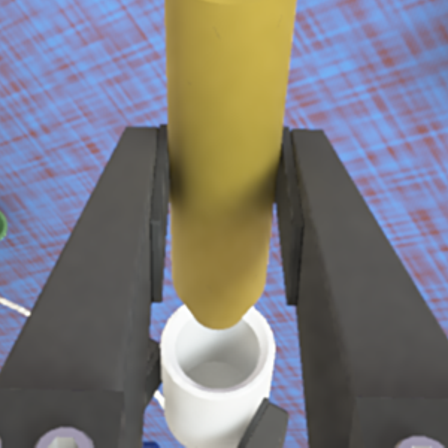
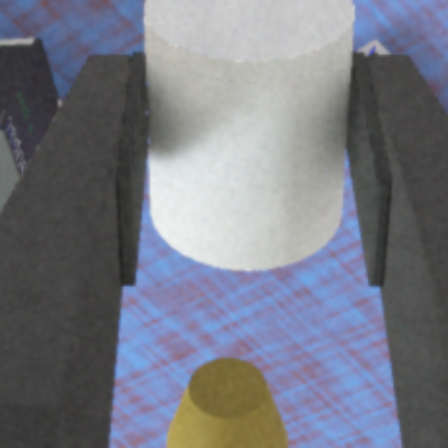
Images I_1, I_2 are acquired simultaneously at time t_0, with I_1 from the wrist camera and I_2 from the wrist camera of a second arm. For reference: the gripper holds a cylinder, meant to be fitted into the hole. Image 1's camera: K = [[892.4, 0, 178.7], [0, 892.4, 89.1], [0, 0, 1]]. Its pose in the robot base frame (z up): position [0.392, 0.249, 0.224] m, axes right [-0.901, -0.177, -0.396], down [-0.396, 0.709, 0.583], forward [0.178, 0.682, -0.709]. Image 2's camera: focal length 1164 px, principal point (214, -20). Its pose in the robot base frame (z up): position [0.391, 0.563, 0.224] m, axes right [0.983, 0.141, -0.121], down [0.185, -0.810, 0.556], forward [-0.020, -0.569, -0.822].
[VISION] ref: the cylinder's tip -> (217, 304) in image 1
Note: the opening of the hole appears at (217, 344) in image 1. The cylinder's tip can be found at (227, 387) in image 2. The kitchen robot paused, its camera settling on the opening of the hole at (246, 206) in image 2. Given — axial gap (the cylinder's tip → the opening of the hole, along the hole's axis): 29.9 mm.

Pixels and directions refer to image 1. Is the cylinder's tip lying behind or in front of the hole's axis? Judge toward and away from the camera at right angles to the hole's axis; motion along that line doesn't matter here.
In front

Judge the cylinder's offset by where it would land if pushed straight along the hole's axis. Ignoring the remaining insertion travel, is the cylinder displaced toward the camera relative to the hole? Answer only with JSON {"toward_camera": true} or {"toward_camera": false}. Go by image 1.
{"toward_camera": true}

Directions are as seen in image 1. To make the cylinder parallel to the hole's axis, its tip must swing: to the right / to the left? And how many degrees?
0°

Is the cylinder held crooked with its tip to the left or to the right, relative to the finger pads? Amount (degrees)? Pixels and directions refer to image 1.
0°

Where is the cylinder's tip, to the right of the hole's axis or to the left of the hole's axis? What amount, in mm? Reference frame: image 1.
0 mm
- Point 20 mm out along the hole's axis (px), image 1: (219, 301)
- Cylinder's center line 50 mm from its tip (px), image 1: (223, 155)
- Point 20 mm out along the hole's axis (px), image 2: (244, 309)
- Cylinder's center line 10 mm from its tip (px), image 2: (227, 433)
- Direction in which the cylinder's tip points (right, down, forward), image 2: [0.00, -0.88, -0.47]
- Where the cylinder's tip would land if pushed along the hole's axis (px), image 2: (228, 234)
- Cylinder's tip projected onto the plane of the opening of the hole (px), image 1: (214, 370)

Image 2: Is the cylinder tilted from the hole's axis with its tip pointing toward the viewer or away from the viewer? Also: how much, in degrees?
0°
